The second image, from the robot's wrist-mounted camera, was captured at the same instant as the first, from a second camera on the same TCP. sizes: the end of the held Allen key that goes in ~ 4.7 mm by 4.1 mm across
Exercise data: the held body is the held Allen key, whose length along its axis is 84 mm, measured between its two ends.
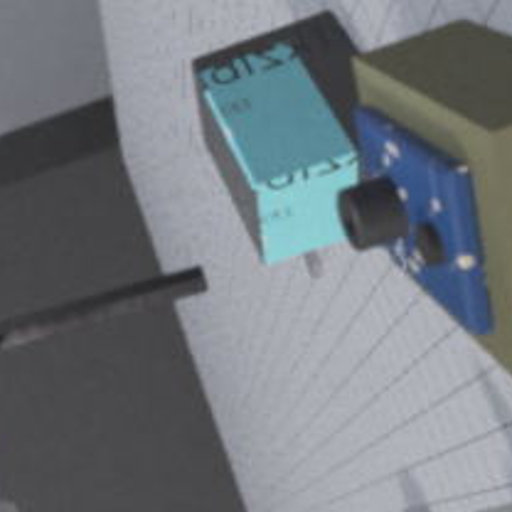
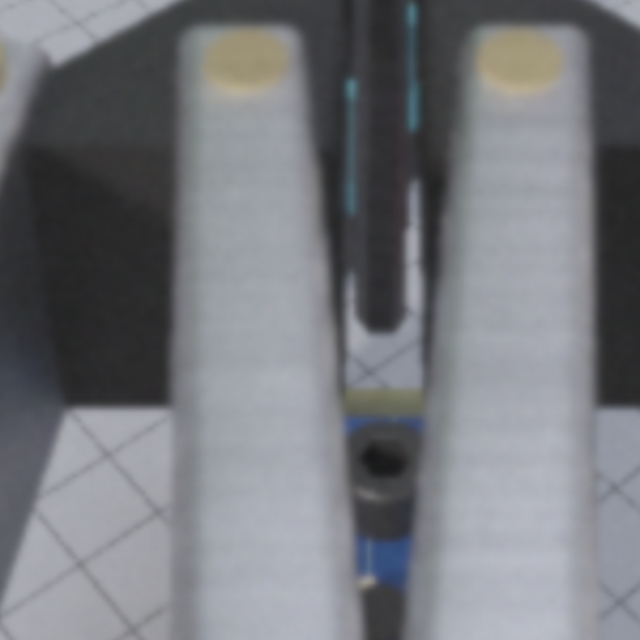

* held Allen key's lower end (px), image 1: (205, 277)
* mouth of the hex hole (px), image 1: (347, 221)
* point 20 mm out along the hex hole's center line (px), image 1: (210, 265)
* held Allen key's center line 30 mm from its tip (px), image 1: (11, 333)
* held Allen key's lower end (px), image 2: (381, 320)
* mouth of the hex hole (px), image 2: (385, 456)
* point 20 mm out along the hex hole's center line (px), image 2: (386, 312)
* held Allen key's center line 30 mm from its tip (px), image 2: (382, 44)
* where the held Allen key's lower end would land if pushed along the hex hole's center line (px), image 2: (380, 477)
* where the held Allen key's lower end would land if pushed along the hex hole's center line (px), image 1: (354, 230)

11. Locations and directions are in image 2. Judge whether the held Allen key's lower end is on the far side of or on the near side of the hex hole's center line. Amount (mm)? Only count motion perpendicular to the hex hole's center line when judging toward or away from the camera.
near side, 2.5 mm

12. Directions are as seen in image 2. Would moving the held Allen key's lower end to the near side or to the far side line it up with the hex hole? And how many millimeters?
far side, 2.5 mm

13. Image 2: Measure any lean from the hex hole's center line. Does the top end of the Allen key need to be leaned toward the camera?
Yes

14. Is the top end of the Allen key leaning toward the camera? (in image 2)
No

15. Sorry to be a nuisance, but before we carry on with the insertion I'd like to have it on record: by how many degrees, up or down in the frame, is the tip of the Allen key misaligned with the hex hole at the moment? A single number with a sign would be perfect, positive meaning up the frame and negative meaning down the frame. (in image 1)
-2°

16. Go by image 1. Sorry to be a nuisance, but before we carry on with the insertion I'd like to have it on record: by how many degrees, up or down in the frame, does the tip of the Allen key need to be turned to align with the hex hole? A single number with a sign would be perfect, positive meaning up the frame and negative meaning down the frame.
+2°
